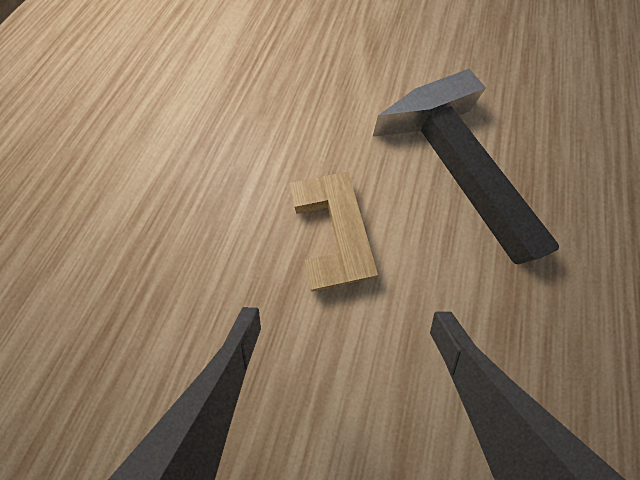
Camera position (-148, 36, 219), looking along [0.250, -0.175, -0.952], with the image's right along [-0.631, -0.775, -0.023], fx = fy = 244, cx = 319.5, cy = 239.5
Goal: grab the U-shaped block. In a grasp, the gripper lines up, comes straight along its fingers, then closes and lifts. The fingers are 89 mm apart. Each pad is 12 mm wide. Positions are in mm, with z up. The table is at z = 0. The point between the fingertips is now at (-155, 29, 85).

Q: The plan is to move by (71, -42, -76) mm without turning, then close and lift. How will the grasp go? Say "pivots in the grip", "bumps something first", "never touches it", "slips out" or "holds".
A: holds

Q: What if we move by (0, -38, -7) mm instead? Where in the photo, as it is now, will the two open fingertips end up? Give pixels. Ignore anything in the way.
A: (316, 275) and (472, 278)

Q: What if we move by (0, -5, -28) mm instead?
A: (277, 313) and (418, 316)

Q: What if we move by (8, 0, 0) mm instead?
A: (251, 305) and (419, 309)

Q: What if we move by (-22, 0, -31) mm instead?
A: (292, 346) and (436, 350)
